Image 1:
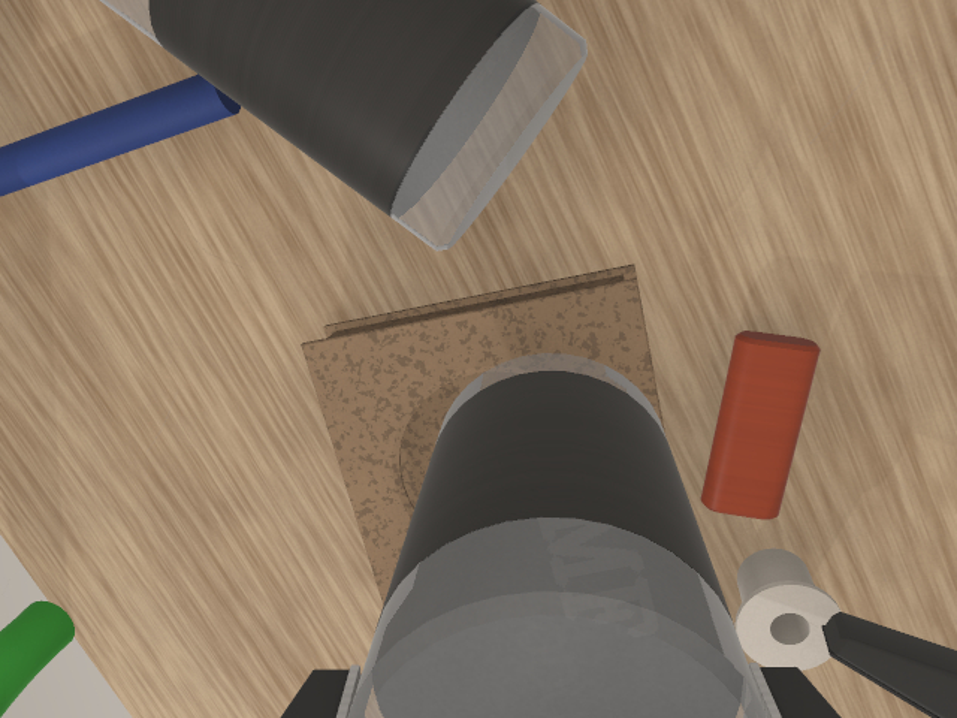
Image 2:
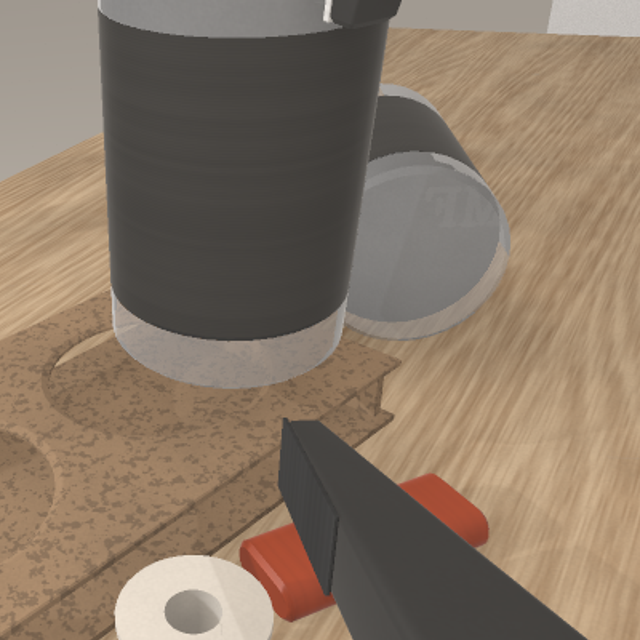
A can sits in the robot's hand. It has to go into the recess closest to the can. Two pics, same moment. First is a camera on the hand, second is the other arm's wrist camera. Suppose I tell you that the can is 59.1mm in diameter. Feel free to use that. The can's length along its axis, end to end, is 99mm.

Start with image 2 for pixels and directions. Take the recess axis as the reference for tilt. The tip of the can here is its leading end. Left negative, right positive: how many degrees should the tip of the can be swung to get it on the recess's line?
2°

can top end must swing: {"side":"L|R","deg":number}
{"side":"L","deg":2}

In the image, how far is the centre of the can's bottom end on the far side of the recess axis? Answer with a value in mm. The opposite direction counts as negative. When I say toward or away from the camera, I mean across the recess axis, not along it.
-5.9

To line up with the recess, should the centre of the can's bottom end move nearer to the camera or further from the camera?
Further

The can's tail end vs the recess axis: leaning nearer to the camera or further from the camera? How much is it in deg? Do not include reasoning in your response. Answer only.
4° nearer

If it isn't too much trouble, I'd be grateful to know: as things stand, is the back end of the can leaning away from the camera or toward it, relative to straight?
Toward
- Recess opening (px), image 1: (501, 472)
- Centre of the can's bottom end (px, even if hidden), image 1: (550, 459)
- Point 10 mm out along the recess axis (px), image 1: (496, 489)
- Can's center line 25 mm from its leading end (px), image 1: (551, 507)
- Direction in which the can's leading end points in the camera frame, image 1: [0.07, -0.32, 0.95]
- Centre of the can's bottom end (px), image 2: (225, 325)
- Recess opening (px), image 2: (155, 368)
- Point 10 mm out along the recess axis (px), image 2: (154, 337)
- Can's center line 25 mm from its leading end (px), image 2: (229, 239)
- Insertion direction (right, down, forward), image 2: [0.08, 0.83, 0.55]
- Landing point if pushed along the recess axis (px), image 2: (225, 377)
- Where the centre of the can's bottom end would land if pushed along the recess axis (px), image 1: (555, 433)

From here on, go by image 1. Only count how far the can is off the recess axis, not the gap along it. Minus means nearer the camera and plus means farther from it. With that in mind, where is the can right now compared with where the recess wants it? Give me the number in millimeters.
-16.0 mm
